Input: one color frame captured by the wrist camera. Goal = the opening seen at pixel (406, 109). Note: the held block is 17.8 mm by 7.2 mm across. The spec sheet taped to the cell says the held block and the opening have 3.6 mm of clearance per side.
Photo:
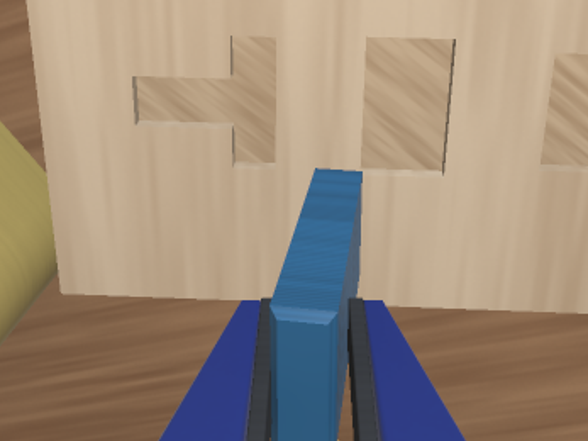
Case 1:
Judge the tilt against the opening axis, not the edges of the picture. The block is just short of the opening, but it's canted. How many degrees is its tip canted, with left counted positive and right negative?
-6°
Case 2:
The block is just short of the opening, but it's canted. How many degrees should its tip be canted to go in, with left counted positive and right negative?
+6°
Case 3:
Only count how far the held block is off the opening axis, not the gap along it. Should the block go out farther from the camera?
No
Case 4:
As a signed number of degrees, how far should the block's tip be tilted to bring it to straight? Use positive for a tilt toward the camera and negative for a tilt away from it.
+4°
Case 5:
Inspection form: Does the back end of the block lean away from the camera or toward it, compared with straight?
The back end leans 4° toward the camera.
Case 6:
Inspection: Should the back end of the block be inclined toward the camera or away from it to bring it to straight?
The back end should be inclined 4° away from the camera.
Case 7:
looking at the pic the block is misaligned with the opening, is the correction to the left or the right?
to the right
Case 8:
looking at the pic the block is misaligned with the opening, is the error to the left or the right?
to the left
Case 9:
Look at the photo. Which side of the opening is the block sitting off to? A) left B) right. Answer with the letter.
A
